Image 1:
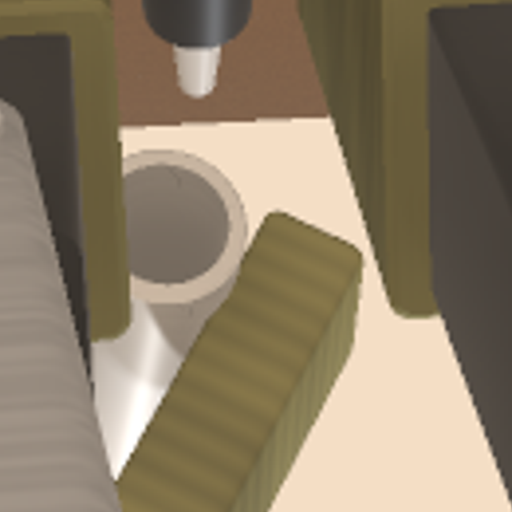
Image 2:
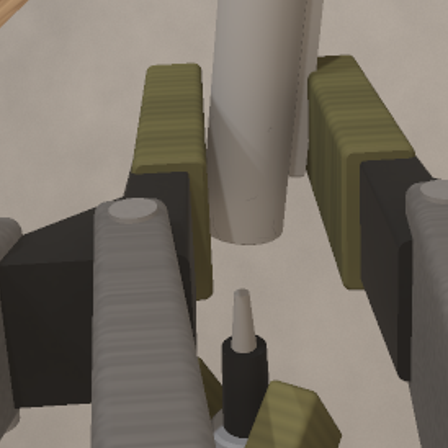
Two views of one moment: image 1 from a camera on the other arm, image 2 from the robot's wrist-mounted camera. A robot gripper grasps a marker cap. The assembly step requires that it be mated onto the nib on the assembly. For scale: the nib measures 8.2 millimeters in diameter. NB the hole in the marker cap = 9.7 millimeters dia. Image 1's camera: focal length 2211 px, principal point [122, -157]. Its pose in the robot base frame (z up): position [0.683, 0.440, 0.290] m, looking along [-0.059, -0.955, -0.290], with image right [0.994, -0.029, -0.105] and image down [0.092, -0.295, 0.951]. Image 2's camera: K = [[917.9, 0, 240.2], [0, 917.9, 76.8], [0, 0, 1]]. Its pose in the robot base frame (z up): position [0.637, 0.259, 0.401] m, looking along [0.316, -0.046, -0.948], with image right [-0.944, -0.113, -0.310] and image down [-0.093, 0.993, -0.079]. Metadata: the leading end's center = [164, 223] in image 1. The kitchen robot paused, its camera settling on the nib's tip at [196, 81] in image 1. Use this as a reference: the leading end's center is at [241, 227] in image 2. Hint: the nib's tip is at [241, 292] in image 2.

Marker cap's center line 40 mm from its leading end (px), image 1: [126, 407]
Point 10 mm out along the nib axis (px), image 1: [196, 154]
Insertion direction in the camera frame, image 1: [-0.02, -0.62, -0.78]
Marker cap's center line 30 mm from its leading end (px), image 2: [258, 33]
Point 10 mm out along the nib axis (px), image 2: [239, 235]
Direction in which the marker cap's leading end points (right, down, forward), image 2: [-0.08, 0.96, 0.26]
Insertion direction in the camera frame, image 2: [0.04, 0.96, 0.29]
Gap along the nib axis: 0.014 m
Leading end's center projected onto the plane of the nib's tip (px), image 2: [245, 307]
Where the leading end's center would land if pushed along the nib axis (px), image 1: [163, 128]

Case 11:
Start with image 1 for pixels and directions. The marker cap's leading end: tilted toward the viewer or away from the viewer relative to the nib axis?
Toward

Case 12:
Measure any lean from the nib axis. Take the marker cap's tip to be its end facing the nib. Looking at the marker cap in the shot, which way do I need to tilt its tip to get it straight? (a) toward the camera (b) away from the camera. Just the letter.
b

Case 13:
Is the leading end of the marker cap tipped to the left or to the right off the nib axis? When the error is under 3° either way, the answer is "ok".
Right

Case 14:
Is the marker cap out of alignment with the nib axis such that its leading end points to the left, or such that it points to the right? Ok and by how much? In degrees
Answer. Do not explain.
Right, 5.5°

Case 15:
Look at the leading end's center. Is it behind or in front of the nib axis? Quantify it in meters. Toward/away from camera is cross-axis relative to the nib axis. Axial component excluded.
In front, 0.004 m

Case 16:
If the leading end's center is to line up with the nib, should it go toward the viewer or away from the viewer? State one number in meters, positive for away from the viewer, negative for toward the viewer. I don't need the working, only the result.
0.004

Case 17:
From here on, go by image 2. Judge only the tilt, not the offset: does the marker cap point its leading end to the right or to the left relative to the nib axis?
Left
